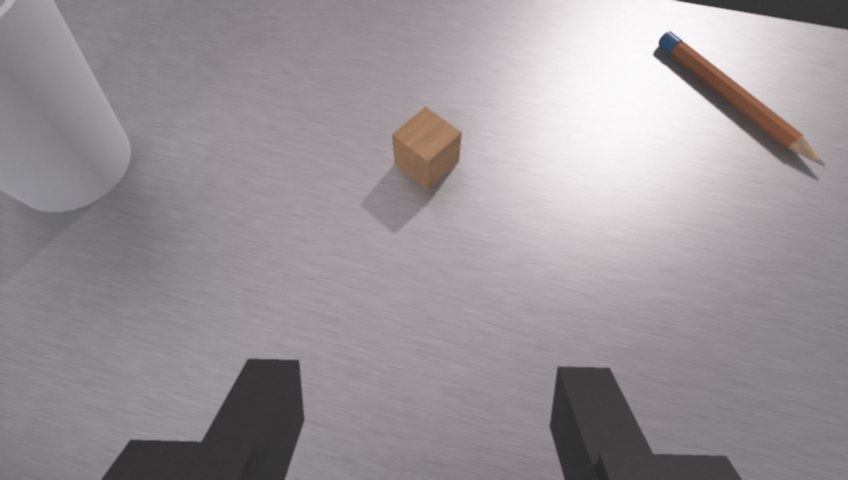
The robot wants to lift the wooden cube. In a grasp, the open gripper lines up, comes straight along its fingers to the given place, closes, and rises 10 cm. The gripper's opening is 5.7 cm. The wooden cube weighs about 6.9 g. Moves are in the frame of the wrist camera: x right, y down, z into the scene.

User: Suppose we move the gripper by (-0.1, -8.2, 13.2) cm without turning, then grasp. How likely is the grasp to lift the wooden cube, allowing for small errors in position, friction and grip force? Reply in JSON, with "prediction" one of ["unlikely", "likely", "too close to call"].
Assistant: {"prediction": "likely"}

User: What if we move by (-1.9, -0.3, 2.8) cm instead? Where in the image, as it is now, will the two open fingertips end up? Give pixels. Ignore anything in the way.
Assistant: (258, 349) and (461, 354)

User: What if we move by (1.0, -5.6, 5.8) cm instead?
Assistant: (372, 174) and (541, 178)

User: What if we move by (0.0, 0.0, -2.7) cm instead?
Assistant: (268, 430) and (589, 439)
